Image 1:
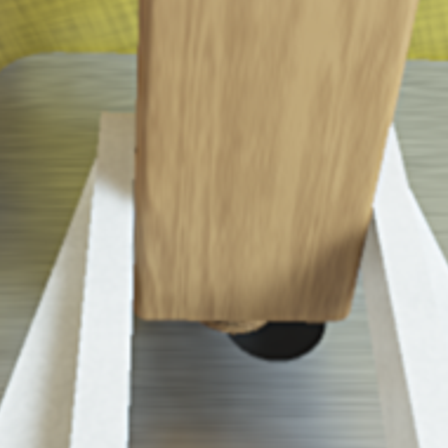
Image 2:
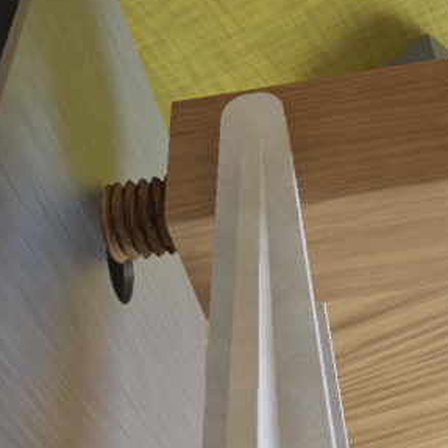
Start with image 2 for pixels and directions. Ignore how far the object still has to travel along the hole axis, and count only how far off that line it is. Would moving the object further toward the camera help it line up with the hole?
No
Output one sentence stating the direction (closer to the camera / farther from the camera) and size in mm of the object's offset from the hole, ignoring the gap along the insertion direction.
The object is 2.4 mm closer to the camera.
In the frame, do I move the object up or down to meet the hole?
down
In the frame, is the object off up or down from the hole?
up
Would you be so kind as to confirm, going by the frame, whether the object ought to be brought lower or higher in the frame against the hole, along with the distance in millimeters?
Lower, 7.6 mm
